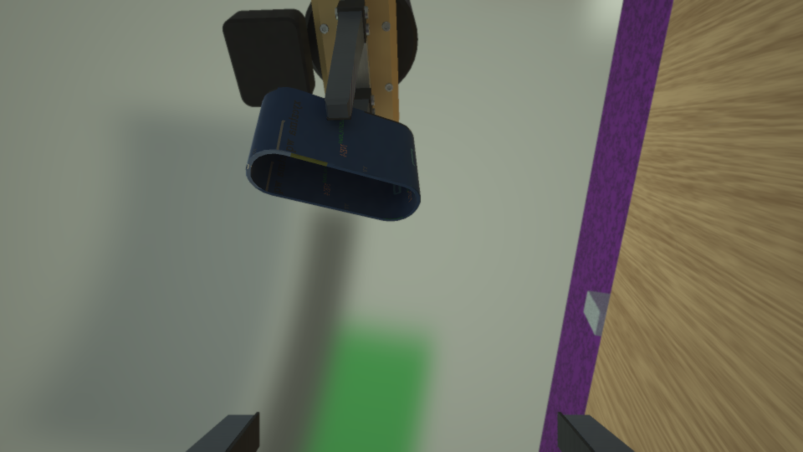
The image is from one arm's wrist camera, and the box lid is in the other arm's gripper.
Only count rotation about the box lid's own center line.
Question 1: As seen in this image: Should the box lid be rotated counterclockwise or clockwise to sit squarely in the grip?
counterclockwise
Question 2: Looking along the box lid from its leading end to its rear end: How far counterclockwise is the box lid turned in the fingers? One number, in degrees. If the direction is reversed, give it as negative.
-25
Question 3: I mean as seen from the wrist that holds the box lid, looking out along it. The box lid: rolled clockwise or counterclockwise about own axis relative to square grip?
counterclockwise
